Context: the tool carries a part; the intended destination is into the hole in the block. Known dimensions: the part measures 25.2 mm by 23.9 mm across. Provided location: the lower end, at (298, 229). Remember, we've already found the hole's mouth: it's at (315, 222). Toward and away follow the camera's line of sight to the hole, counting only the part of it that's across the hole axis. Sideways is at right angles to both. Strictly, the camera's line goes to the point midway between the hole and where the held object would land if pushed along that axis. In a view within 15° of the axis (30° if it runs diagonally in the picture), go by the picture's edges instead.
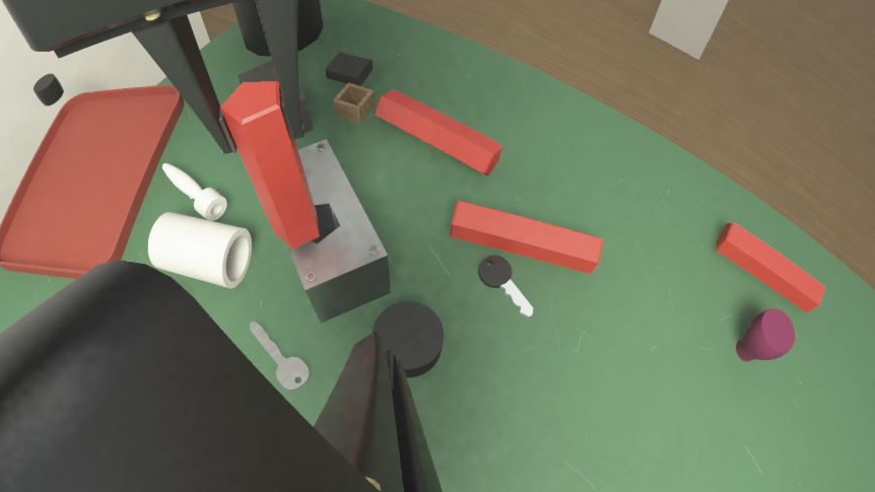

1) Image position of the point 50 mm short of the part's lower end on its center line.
(277, 170)

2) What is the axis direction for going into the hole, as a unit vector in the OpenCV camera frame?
[0.02, 0.44, 0.90]

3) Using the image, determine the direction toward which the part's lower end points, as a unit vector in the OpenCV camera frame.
[0.03, 0.45, 0.89]

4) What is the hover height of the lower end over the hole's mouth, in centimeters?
0.5 cm

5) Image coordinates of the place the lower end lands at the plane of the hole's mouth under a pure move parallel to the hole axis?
(300, 234)

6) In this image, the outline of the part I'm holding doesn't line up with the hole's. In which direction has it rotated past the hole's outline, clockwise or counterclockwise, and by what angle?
Clockwise, 14°.

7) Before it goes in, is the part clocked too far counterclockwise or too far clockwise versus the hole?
clockwise

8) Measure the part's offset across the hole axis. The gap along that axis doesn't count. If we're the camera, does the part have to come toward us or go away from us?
away from us

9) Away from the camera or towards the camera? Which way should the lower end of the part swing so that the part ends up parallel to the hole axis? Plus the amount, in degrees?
Away, 1°

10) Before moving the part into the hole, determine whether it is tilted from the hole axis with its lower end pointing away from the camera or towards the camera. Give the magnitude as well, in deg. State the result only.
Towards, 1°
